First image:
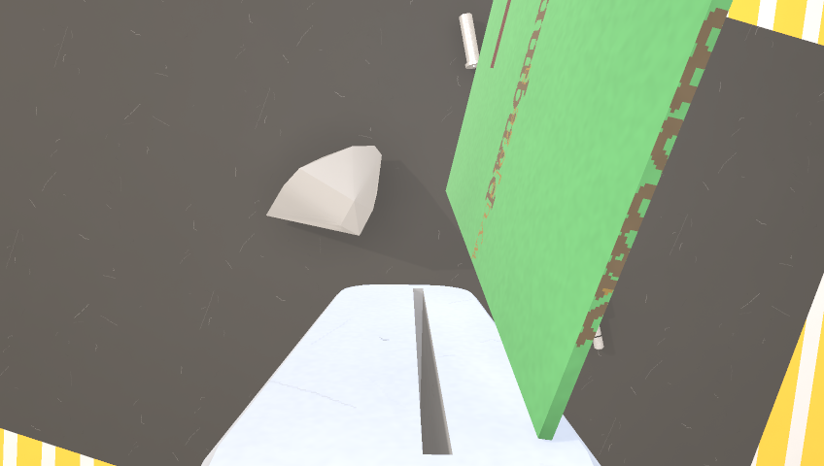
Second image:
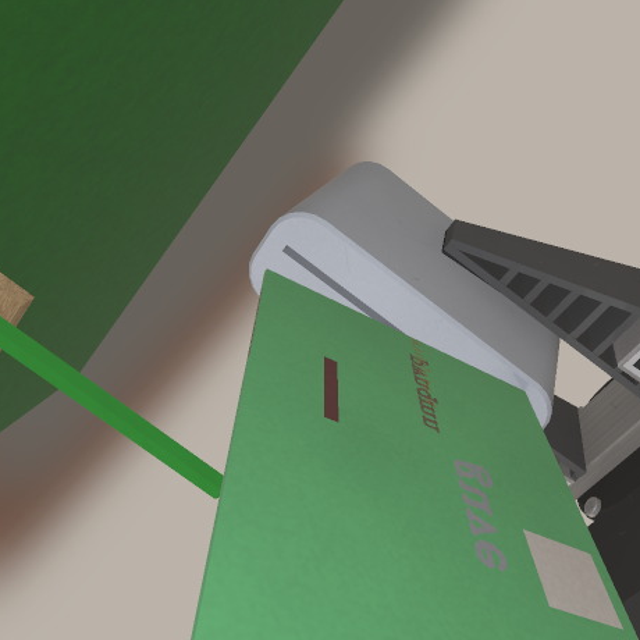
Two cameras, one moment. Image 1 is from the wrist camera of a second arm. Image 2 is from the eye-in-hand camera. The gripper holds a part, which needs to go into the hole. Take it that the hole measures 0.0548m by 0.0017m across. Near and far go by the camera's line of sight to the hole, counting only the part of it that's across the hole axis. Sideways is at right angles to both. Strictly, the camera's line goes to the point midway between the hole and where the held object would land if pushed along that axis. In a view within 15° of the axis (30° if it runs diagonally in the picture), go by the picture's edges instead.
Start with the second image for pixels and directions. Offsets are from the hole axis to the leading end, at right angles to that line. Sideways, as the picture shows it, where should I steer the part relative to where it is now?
Further left

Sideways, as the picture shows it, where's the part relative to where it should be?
Too far right

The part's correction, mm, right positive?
-1.1 mm

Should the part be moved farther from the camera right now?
Yes

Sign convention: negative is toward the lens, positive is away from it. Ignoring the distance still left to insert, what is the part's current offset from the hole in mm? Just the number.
-5.5

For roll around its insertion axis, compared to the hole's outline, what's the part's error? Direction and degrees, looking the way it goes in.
Counterclockwise 4°

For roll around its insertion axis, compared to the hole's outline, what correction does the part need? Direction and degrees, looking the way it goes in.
Clockwise 4°

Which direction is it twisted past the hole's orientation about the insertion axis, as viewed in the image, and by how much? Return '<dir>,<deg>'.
counterclockwise,4

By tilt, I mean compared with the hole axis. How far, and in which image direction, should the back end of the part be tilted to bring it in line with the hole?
19° to the left

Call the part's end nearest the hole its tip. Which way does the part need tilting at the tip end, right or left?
Right
